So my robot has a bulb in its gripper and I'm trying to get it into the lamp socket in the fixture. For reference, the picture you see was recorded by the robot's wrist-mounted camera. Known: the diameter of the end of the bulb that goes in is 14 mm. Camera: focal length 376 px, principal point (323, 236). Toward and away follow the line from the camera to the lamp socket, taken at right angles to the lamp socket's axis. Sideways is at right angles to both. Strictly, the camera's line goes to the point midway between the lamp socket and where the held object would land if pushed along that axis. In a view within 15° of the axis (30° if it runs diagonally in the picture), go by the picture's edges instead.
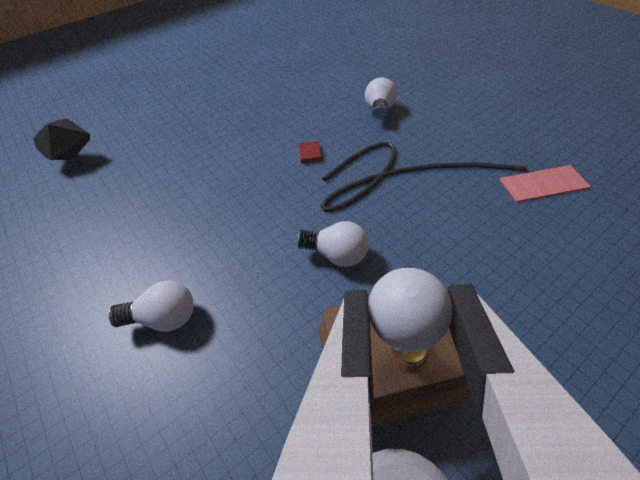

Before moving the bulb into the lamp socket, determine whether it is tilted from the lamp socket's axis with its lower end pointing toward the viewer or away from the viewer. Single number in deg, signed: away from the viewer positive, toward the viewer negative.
6
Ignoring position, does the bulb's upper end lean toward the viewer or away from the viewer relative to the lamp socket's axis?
Toward
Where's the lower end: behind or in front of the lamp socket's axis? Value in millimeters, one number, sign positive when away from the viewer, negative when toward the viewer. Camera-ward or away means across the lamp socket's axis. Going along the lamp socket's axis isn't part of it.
-1.4
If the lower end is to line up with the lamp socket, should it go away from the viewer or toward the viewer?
Away
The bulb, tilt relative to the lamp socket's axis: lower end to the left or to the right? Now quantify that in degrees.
3° right
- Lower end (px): (405, 338)
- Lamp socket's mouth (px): (409, 345)
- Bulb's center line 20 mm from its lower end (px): (407, 321)
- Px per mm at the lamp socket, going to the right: 2.3
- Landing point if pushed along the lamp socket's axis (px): (403, 346)
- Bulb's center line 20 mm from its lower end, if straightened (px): (411, 317)
